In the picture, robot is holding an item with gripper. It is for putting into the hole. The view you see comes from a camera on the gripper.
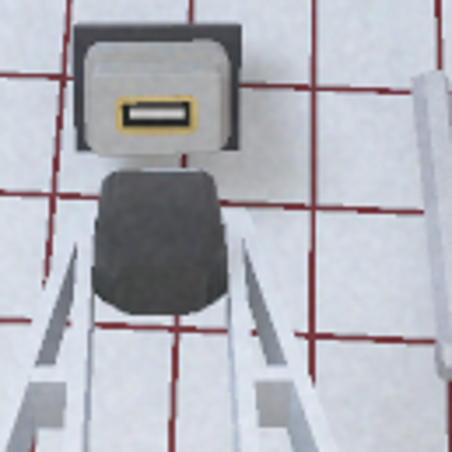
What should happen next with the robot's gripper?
It's lined up and straight, so guide it straight in.
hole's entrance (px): (156, 115)
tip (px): (158, 182)
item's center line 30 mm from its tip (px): (160, 261)
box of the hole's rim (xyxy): [121, 101, 191, 128]
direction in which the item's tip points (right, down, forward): [0.01, -0.33, 0.94]
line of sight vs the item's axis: 18°
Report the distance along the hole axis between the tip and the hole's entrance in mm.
Hard to tell when looking along the axis: roughly 26 to 46 mm. A side view would help.
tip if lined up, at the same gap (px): (156, 182)
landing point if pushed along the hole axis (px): (157, 114)
